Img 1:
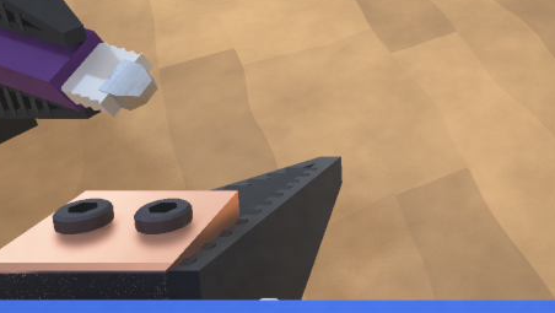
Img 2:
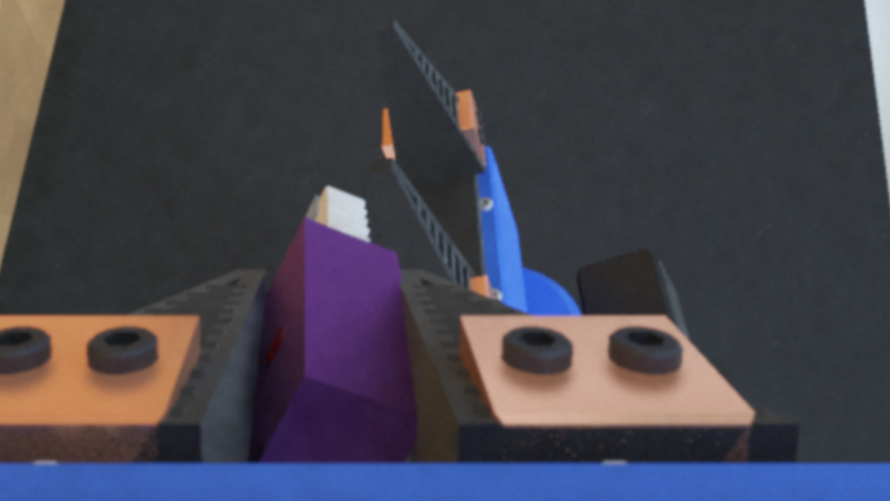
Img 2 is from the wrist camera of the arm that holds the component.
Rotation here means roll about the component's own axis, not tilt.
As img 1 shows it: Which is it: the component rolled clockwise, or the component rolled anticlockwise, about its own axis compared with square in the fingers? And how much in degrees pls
24° anticlockwise
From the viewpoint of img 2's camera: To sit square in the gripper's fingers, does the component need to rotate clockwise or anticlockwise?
Anticlockwise
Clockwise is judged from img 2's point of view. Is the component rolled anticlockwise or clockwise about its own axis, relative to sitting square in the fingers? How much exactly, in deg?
24° clockwise
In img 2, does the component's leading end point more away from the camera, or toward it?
Away
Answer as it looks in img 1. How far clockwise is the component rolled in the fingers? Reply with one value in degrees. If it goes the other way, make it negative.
-24
